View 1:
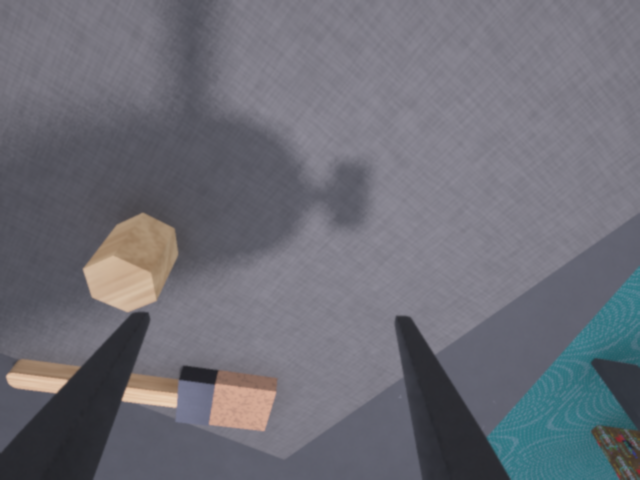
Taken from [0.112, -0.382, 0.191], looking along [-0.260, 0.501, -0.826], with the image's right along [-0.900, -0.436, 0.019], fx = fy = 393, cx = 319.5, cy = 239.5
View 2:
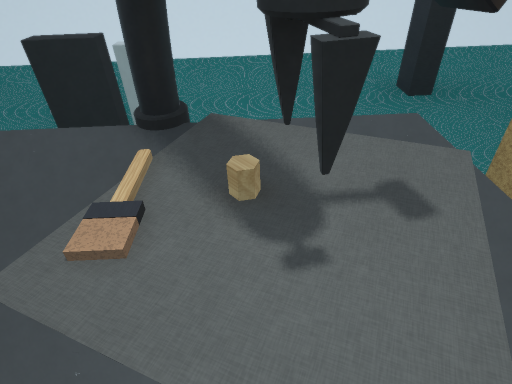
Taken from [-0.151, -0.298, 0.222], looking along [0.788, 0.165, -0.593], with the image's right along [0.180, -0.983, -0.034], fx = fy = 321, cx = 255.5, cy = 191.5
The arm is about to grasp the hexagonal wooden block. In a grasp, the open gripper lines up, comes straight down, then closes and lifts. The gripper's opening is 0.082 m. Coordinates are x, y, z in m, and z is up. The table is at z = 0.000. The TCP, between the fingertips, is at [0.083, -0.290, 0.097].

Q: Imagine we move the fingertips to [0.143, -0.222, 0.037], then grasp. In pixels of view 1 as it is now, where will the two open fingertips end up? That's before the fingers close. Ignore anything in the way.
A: [41, 282] and [205, 285]

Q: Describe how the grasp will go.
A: It's held firmly, and lifts cleanly.

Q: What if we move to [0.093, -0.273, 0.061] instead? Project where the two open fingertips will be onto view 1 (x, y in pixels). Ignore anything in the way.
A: [145, 273] and [339, 276]

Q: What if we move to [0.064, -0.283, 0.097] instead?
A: [199, 344] and [429, 346]

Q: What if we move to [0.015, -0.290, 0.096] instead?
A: [333, 369] and [546, 371]

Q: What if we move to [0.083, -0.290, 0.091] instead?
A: [155, 304] and [392, 307]
